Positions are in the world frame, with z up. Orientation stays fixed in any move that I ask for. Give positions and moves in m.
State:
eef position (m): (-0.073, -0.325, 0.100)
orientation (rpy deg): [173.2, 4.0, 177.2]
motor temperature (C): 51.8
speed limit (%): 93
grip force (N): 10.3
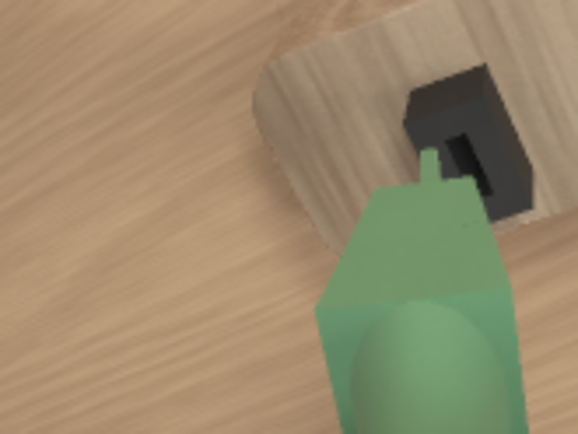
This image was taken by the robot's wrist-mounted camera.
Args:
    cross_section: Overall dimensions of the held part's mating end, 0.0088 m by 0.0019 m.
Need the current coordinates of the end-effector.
(-0.073, -0.325, 0.100)
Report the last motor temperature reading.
51.8 C
